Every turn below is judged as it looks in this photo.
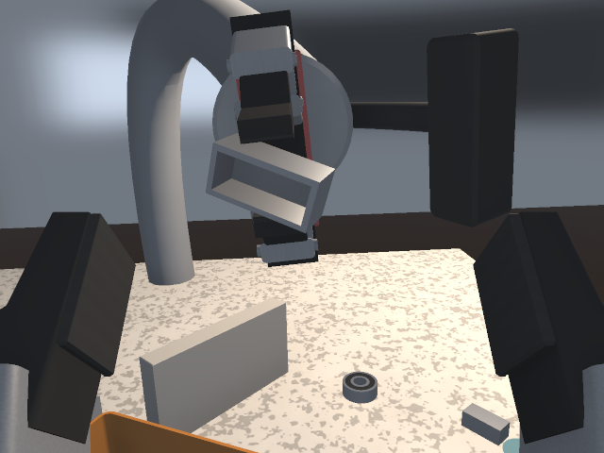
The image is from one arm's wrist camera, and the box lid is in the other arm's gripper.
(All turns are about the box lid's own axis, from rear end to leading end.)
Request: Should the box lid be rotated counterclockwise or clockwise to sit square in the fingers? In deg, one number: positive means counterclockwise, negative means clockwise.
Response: 21
